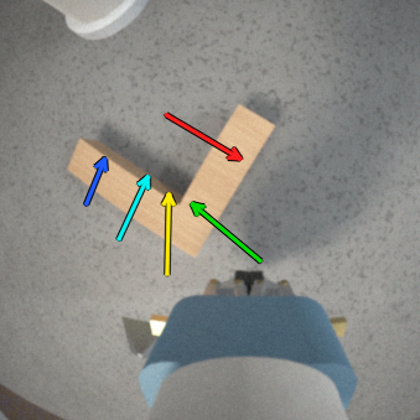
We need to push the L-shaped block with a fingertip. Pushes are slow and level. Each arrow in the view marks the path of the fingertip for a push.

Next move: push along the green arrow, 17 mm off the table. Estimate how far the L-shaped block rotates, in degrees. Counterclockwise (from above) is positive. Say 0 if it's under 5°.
0
